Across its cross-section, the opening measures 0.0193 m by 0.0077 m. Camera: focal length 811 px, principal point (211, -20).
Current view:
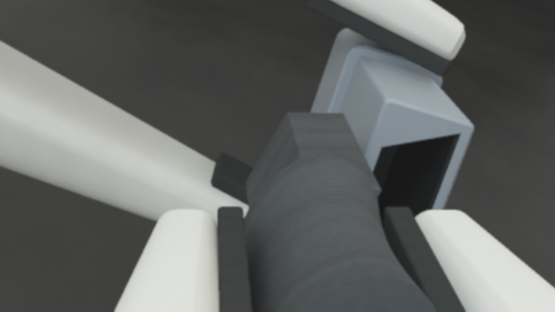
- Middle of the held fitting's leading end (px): (287, 156)
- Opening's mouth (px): (398, 200)
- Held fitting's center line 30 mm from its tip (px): (320, 292)
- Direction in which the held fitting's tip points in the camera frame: [0.00, -0.17, 0.99]
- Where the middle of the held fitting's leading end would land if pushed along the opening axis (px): (286, 155)
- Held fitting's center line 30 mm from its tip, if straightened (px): (313, 290)

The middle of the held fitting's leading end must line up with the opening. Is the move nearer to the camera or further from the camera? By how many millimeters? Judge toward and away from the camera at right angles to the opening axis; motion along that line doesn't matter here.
Further, 9.9 mm

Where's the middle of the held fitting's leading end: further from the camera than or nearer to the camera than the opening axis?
Nearer

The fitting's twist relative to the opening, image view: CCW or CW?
CW

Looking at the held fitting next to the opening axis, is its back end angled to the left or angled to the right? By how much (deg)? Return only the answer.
Right, 1°

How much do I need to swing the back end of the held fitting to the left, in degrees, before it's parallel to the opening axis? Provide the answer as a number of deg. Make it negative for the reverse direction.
1

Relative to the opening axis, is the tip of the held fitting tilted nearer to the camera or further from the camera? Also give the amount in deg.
Nearer, 1°
